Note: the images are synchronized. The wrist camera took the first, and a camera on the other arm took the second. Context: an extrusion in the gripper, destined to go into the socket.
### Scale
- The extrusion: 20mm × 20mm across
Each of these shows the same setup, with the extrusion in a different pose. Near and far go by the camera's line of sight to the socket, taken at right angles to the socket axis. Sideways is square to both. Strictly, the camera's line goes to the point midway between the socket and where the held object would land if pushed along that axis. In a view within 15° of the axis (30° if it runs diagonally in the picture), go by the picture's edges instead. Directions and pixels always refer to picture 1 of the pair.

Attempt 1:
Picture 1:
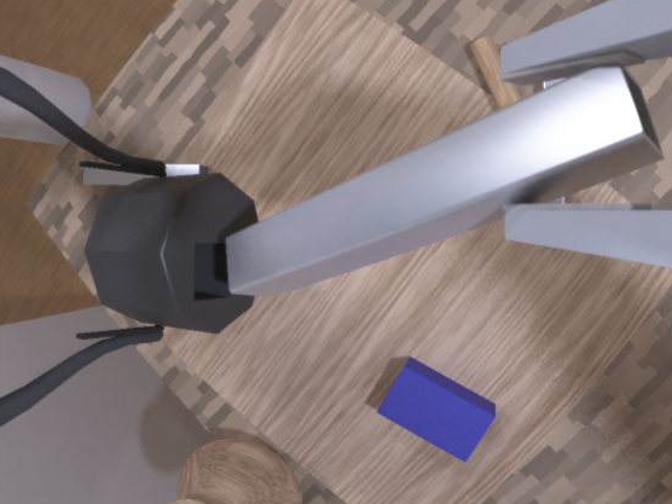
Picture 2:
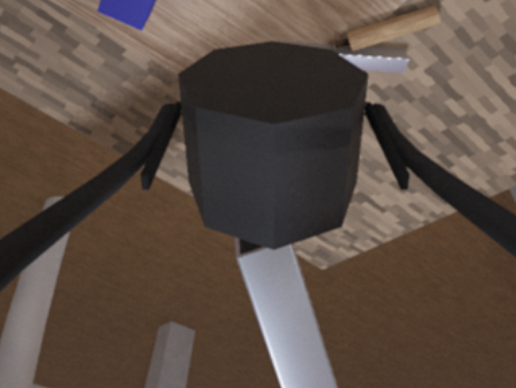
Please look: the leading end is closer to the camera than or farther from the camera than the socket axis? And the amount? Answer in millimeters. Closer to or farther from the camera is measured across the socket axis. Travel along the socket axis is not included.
1.9 mm closer
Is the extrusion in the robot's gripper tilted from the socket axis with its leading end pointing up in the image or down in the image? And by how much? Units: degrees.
16° down
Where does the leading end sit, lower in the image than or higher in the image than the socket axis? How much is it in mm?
2.1 mm higher
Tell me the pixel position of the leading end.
(250, 267)
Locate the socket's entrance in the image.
(212, 271)
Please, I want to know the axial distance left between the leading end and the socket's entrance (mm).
18.9

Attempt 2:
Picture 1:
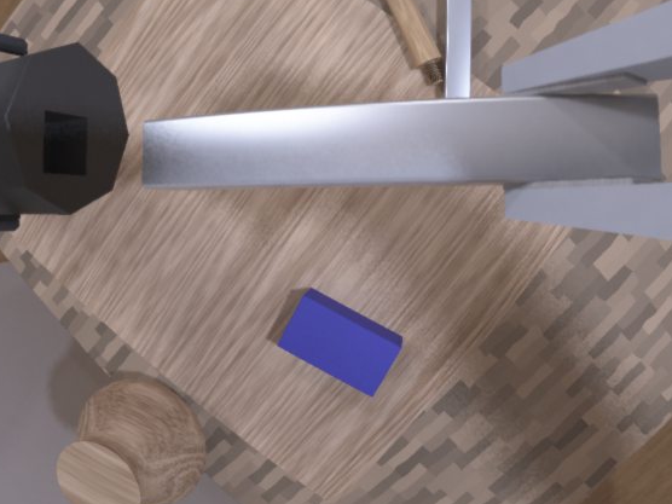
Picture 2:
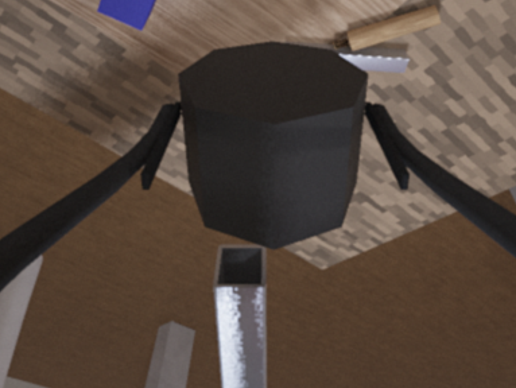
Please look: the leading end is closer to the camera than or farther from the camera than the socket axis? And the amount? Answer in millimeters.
2.2 mm farther
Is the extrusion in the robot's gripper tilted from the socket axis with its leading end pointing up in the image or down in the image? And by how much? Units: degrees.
0°
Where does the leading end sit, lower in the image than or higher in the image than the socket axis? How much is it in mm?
6.5 mm lower
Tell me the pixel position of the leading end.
(162, 156)
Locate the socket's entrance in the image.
(65, 144)
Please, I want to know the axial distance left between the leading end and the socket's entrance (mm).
40.4

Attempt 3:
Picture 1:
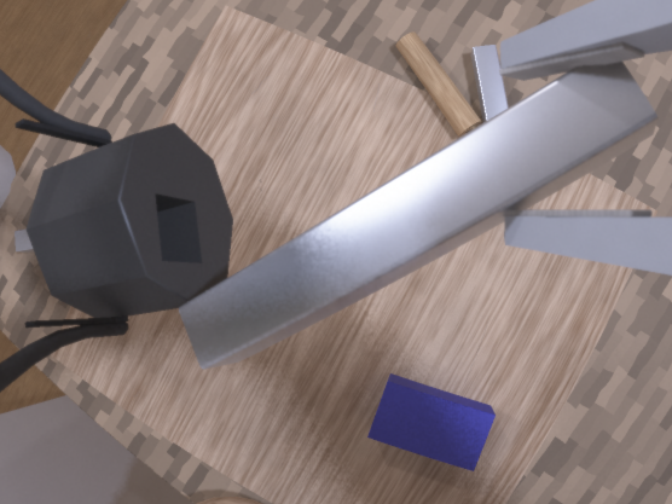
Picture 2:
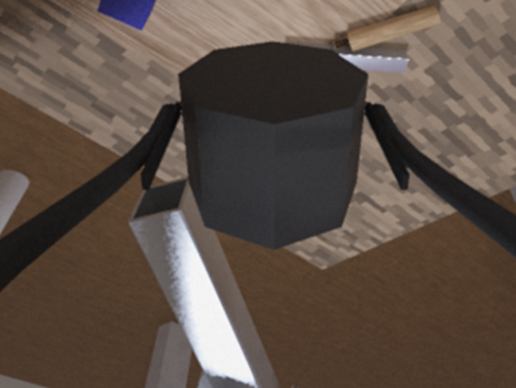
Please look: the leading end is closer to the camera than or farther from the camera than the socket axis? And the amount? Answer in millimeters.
2.2 mm closer
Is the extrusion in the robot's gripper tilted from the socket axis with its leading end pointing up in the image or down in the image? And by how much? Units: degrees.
17° down
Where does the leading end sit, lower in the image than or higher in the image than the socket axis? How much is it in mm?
33.8 mm lower
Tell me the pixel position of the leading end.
(210, 335)
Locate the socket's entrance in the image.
(179, 229)
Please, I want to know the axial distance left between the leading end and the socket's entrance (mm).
5.3

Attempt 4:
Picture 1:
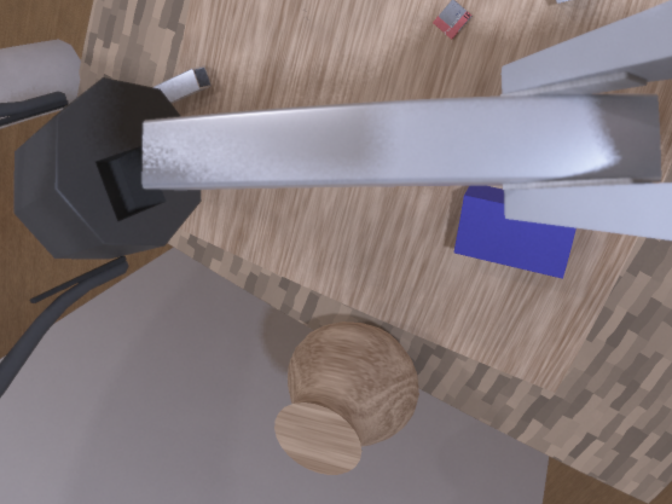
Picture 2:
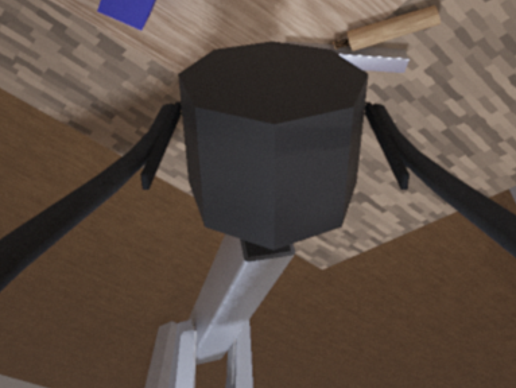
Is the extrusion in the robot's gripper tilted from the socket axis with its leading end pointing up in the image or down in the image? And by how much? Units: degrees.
17° up
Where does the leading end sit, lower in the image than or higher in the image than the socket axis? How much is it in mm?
3.3 mm higher
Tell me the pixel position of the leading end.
(162, 156)
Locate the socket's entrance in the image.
(131, 182)
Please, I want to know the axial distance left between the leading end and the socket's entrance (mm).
20.7
